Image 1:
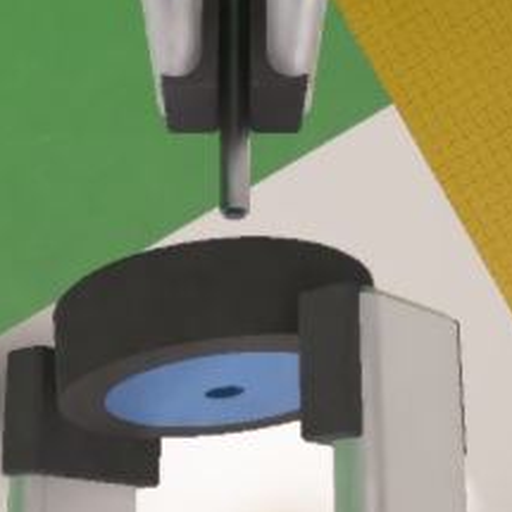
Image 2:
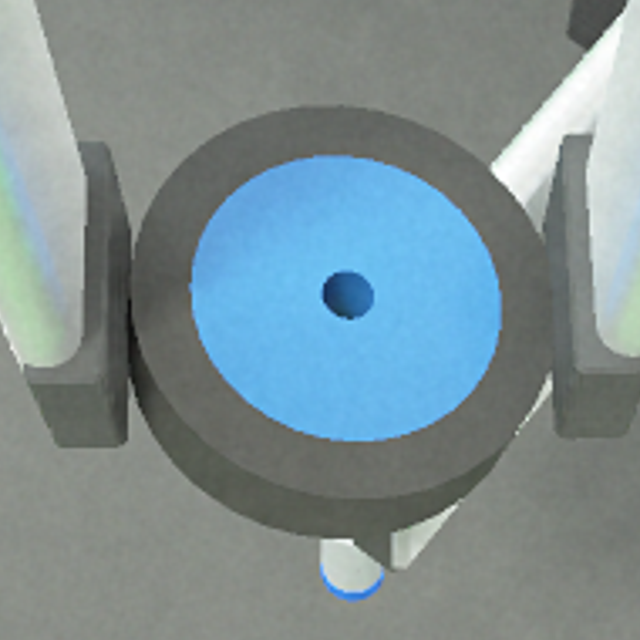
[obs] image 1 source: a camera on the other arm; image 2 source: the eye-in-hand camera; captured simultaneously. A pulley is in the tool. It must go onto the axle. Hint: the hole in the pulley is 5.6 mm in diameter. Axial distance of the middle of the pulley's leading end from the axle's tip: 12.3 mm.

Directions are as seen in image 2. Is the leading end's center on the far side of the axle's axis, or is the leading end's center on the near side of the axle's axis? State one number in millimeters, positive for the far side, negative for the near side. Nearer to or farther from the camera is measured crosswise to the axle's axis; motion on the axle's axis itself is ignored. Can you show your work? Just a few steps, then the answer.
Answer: Image 2: leading end at (329, 349), axle at (352, 403)
Image 1: leading end at (213, 301), axle at (234, 217)
Let g be the gap along the axis, d the offset away from image 2's camera, and s the offset to the right in image 2
s ≈ -2.6 mm
In image 2 it looks 6.0 mm out along the axis: 0.38 g + 0.92 d + 0.02 s = 6.0
In image 1 it looks 11.9 mm out along the axis: 0.95 g - 0.25 d - 0.2 s = 11.9
Solving: g = 12.4 mm, d = 1.5 mm
Final answer: +1.5
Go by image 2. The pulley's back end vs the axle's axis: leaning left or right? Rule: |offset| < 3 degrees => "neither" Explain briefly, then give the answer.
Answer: Leading end at (329, 349)
10 mm back along its center line: (343, 309)
If it were straight, that would be at (328, 310)
The difference has a component of 15.0 px right
At about 9.41 px/mm, that's 15.0 / 9.41 = 1.6 mm
Its back end leans asin(1.6 / 10) = 9° that way, so its leading end points left
Final answer: right
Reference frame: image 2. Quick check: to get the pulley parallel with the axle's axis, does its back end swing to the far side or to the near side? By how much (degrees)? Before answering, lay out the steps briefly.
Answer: Leading end at (329, 349)
10 mm back along its center line: (343, 309)
If it were straight, that would be at (328, 310)
The difference has a component of 0.9 px to the far side
At about 8.6 px/mm, that's 0.9 / 8.6 = 0.1 mm
Its back end leans asin(0.1 / 10) = 1° that way, so its leading end points to the near side
Final answer: 1 degree to the near side
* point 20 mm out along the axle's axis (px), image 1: (234, 353)
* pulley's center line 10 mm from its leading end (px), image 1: (221, 368)
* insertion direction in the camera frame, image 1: [0.00, -0.96, 0.30]
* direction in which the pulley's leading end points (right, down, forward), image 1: [-0.12, -0.91, 0.40]
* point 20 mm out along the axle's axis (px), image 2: (352, 331)
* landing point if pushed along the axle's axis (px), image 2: (330, 392)
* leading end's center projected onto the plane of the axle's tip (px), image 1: (214, 218)
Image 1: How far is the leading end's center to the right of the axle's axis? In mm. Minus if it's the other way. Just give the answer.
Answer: -2.9
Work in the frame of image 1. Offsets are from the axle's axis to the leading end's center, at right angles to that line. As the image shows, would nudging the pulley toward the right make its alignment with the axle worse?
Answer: No
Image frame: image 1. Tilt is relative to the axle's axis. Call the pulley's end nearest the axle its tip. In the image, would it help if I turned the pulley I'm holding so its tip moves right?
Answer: Yes
